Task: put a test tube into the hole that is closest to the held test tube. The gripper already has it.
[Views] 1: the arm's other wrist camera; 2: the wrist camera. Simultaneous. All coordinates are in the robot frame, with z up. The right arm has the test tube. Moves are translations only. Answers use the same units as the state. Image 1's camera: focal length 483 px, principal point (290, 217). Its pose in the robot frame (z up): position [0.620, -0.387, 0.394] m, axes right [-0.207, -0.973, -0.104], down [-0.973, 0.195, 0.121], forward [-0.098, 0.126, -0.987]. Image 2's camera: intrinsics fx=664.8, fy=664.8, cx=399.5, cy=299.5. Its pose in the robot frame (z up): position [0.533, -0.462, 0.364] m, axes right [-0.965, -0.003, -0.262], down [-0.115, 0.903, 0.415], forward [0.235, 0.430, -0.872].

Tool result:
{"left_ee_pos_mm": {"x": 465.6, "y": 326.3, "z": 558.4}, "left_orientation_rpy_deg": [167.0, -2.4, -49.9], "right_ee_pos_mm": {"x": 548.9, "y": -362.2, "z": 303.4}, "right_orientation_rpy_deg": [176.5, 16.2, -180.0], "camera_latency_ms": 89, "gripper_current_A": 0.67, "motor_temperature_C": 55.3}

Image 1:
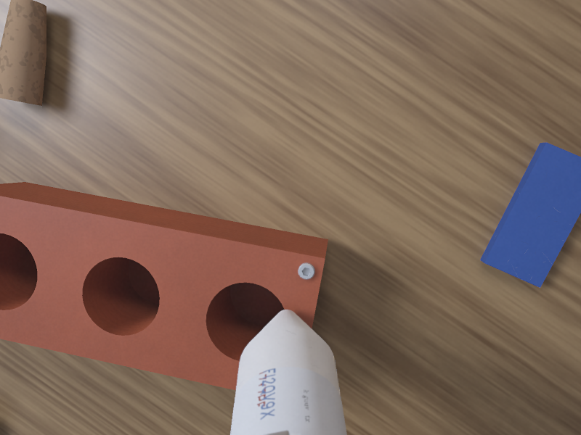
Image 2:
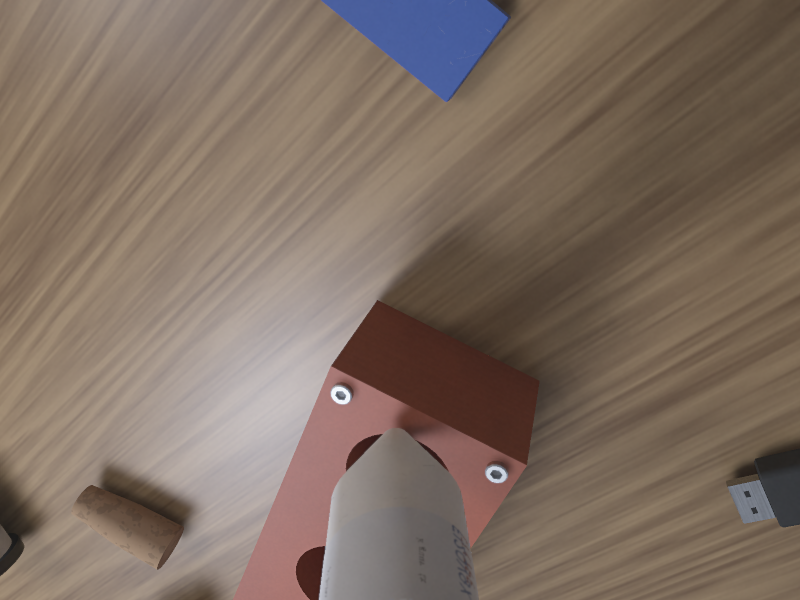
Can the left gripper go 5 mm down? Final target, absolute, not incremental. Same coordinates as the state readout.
{"x": 465.6, "y": 326.3, "z": 553.4}
